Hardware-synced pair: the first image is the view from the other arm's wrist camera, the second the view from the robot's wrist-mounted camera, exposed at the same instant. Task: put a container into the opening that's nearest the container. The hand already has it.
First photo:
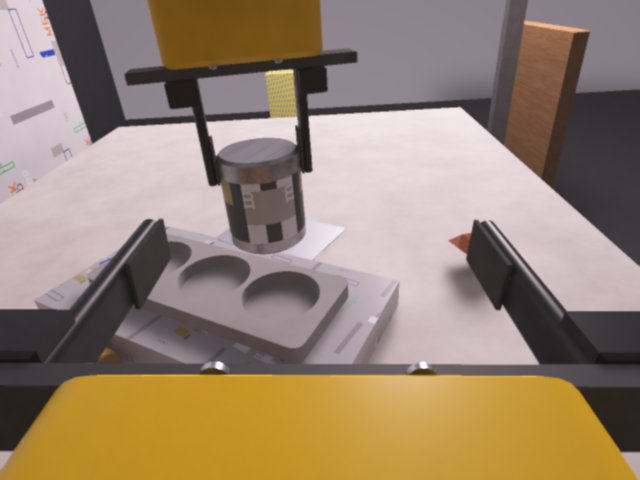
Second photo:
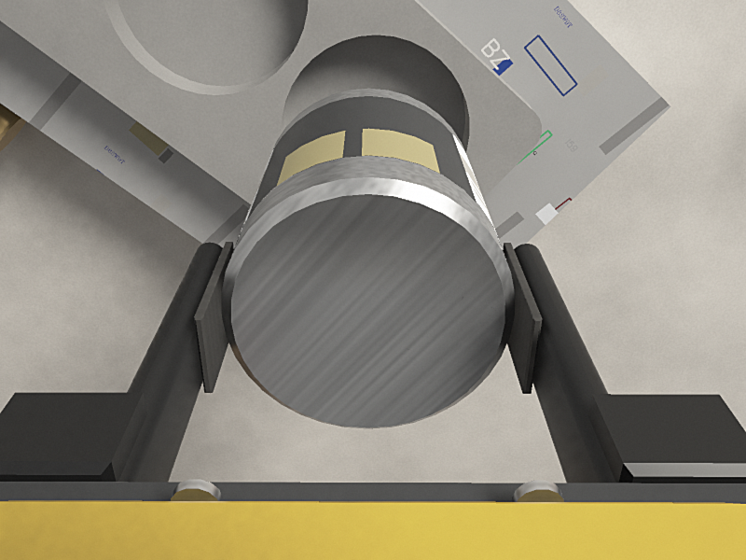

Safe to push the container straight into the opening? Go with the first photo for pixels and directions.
Yes. It's lined up and straight, so push it straight in.
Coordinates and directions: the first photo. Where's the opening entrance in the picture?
(280, 293)
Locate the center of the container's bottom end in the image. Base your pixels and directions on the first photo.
(269, 235)
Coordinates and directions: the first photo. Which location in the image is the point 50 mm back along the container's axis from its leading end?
(259, 166)
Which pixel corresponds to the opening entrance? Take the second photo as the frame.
(375, 133)
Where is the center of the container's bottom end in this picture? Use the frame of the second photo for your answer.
(368, 189)
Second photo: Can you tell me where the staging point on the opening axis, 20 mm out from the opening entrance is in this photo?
(376, 154)
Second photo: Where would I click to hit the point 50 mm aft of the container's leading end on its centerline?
(368, 289)
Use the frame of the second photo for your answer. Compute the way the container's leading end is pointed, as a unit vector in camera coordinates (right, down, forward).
[0.00, -0.48, 0.88]
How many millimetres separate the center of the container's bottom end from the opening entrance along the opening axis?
49.7 mm
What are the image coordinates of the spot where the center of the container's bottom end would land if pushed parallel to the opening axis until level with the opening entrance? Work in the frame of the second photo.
(368, 130)
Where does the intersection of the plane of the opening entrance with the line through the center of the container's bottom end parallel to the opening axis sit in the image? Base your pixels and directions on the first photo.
(277, 293)
